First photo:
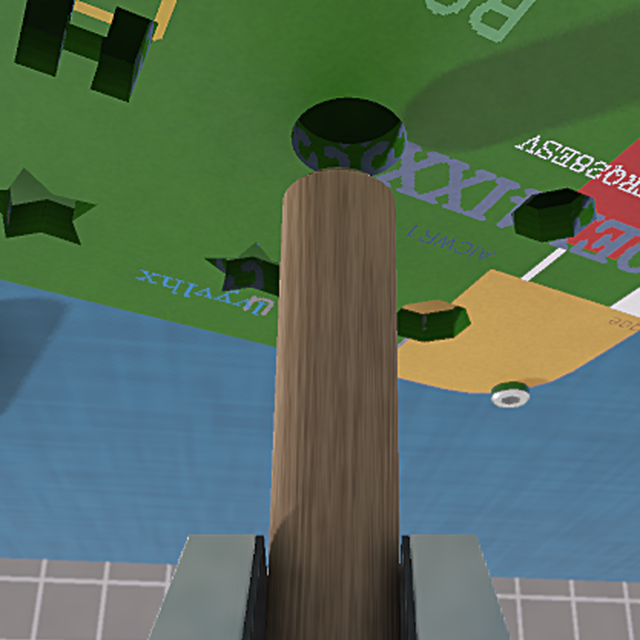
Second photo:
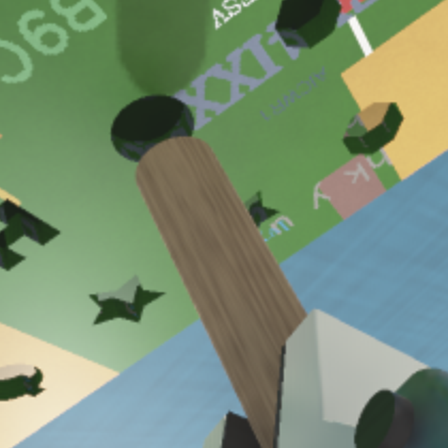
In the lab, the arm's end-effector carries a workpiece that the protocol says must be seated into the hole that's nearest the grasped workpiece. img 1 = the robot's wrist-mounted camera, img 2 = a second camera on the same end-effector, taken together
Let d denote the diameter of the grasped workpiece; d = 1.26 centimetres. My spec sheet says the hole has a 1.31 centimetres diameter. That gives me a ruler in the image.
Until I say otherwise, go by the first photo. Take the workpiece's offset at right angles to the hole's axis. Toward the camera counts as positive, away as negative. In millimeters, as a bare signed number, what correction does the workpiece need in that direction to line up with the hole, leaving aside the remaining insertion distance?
2
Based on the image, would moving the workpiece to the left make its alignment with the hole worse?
Yes
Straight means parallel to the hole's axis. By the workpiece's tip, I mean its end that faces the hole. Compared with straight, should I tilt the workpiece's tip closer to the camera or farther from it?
Farther from the camera.
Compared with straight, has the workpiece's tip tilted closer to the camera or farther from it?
Closer to the camera.
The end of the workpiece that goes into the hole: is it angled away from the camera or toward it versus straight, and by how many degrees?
Toward the camera, 3°
